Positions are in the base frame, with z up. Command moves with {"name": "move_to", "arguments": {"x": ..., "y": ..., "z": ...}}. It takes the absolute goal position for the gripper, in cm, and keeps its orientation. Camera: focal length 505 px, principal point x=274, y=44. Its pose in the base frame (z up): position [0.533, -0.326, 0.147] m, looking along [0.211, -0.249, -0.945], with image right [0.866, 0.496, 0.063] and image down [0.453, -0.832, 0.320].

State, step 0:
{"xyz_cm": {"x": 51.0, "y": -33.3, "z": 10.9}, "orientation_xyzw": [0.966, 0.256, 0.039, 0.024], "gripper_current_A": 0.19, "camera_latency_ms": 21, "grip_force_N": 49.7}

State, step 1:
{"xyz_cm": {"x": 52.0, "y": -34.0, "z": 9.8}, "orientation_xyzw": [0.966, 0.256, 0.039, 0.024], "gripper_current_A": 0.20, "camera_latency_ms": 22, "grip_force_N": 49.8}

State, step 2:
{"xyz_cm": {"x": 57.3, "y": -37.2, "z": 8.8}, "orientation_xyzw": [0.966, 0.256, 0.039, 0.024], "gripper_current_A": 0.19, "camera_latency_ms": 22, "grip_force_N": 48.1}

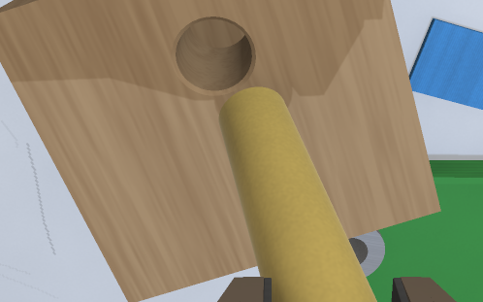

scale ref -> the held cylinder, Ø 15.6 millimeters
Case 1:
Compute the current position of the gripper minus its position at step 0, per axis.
{"x": 6.3, "y": -3.9, "z": -2.1}
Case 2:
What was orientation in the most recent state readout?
[0.966, 0.256, 0.039, 0.024]
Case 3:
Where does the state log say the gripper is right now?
{"x": 57.3, "y": -37.2, "z": 8.8}
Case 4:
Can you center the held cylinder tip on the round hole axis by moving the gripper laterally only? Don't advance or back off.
{"name": "move_to", "arguments": {"x": 56.0, "y": -36.6, "z": 8.8}}
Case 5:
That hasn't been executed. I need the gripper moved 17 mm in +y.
{"name": "move_to", "arguments": {"x": 57.3, "y": -35.5, "z": 8.8}}
